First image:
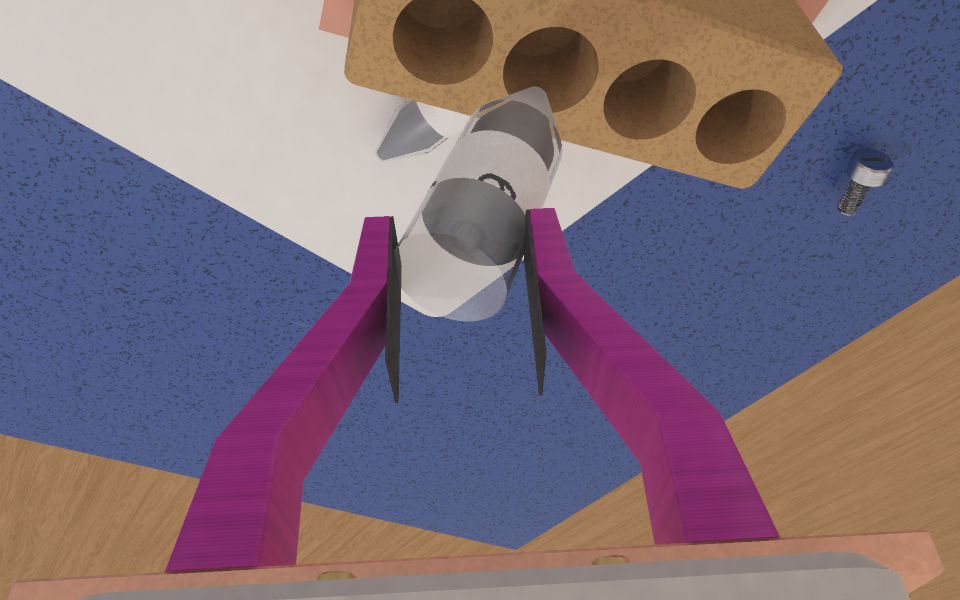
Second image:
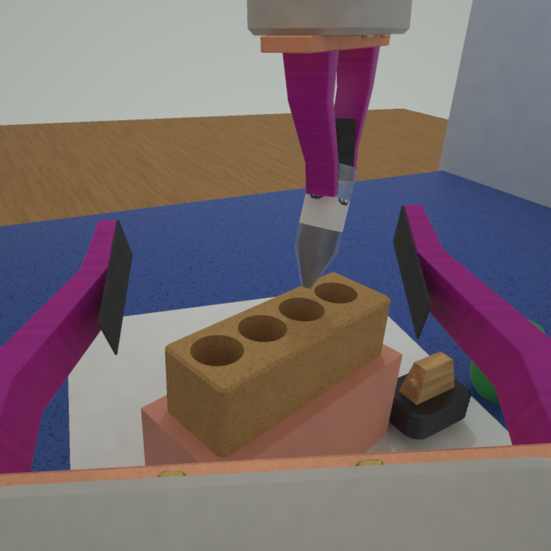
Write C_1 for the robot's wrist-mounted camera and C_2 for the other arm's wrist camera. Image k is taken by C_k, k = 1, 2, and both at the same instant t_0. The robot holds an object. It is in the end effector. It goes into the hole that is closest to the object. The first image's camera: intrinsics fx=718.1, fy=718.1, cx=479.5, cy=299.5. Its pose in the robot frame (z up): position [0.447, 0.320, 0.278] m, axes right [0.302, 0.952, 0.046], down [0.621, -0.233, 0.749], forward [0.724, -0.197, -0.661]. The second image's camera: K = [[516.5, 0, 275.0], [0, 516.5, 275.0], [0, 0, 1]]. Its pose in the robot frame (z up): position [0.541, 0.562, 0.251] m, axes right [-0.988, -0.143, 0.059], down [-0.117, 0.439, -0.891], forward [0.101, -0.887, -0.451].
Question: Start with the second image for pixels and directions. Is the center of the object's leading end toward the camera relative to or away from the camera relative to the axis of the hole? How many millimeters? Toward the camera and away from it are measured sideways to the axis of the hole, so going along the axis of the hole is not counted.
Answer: Away, 4.8 mm
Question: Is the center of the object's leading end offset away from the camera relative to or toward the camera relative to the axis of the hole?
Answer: Away
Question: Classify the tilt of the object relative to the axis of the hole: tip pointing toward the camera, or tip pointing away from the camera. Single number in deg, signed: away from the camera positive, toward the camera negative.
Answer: -19
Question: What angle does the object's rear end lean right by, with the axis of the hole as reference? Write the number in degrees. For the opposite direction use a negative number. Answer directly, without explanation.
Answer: 7
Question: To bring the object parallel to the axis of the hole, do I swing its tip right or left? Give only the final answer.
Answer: Right
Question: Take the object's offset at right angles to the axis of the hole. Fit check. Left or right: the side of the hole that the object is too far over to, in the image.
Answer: Right
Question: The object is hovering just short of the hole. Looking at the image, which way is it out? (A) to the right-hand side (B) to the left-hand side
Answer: A
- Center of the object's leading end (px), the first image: (536, 97)
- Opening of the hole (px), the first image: (550, 72)
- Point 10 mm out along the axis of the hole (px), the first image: (555, 93)
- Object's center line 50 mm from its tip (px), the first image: (476, 221)
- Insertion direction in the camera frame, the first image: [-0.05, -0.75, 0.66]
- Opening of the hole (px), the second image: (301, 309)
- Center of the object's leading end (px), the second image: (306, 287)
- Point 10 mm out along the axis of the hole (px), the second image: (303, 293)
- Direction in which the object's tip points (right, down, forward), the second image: [-0.22, 0.97, 0.14]
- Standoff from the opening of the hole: 11.4 mm
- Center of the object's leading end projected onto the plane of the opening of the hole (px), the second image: (305, 305)
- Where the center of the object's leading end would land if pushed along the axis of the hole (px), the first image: (531, 73)
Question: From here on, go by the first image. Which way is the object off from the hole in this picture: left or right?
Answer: left
